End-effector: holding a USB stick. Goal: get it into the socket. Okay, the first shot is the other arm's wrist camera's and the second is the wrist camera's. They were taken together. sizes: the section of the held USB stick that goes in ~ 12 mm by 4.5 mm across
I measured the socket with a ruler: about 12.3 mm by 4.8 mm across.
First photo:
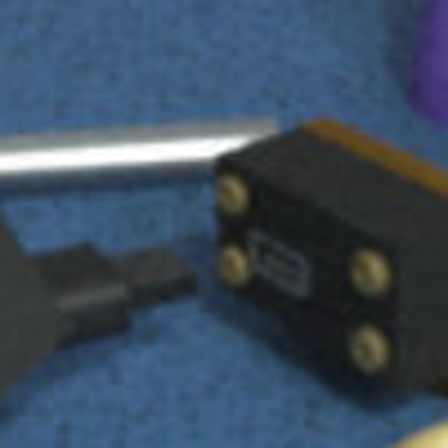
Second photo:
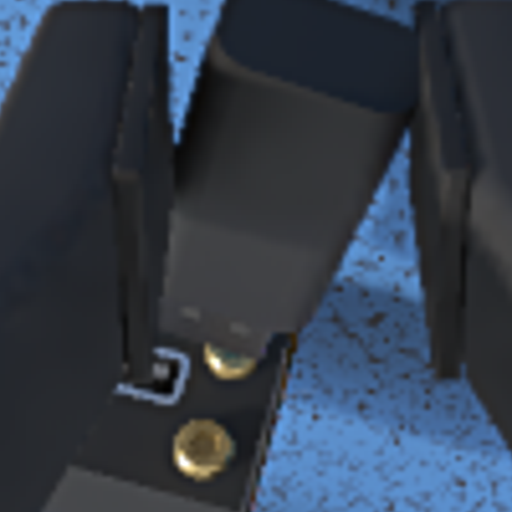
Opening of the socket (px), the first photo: (278, 263)
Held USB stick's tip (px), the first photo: (181, 268)
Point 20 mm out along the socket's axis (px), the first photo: (167, 300)
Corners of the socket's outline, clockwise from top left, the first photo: (254, 235), (302, 263), (303, 292), (255, 263)
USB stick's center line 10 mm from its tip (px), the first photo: (121, 283)
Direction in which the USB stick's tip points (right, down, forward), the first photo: [0.93, -0.23, 0.30]
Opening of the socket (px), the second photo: (125, 365)
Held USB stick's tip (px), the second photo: (211, 327)
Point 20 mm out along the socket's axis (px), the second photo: (126, 271)
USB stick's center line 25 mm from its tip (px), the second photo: (259, 206)
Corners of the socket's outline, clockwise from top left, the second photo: (79, 333), (183, 361), (171, 398), (65, 369)
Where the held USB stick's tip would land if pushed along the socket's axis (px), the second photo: (206, 379)
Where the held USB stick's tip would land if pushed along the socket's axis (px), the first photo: (244, 248)

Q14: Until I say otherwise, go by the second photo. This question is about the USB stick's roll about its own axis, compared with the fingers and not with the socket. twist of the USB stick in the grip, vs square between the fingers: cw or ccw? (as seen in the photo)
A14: cw

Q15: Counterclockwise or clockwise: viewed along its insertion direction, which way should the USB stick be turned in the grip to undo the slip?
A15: It should be turned counterclockwise in the grip.

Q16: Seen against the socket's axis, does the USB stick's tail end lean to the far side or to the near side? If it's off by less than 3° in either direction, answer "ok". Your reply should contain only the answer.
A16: ok

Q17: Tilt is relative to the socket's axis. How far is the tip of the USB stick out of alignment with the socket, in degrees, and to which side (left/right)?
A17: 8 degrees, left

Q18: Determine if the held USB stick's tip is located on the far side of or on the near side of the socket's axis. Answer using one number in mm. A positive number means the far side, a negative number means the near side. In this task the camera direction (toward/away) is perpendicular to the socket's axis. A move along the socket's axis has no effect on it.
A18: -1.3

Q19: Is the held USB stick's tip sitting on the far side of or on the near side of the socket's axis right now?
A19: Near side

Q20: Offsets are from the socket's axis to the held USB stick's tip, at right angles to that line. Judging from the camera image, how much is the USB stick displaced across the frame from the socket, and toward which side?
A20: 9.1 mm toward the right

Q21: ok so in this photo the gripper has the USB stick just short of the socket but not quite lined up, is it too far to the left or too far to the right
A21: too far to the right
